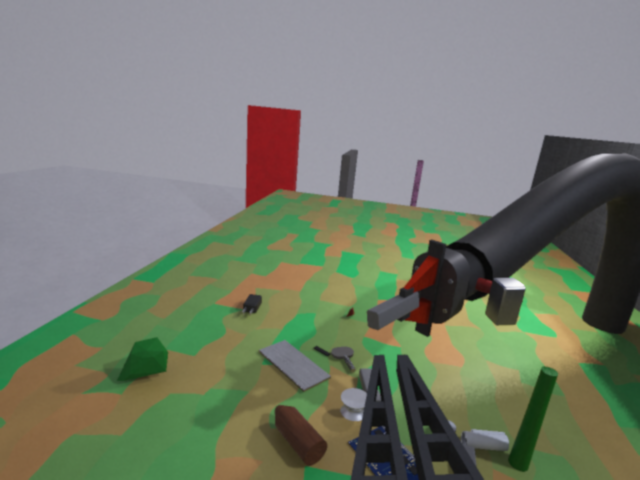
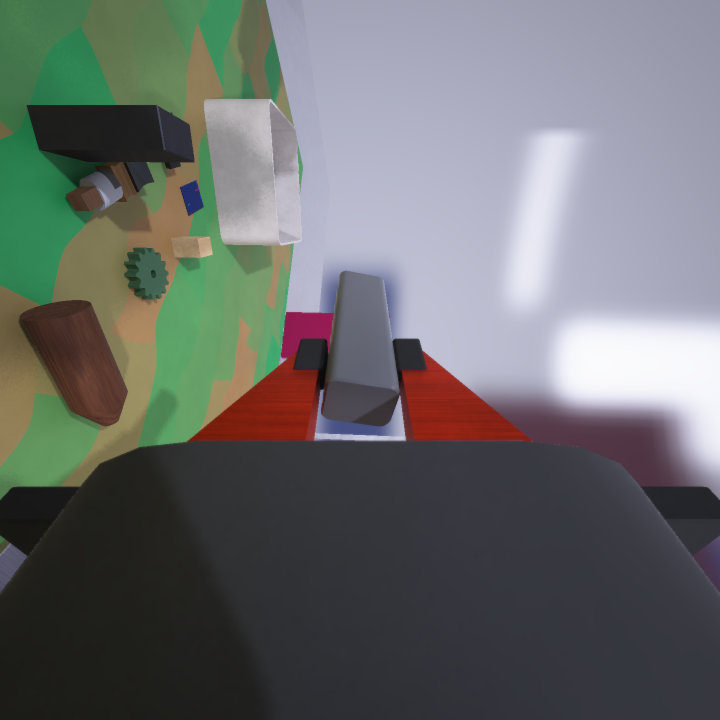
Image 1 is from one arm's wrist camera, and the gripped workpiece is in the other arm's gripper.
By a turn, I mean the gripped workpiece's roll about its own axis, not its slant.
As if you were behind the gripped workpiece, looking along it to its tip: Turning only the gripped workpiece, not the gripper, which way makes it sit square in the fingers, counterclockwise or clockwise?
Counterclockwise

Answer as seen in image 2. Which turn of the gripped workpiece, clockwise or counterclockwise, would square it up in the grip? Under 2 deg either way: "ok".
Counterclockwise

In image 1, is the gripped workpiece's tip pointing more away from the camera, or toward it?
Toward

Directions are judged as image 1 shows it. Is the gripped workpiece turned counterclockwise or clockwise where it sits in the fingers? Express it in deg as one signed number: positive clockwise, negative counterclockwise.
-11
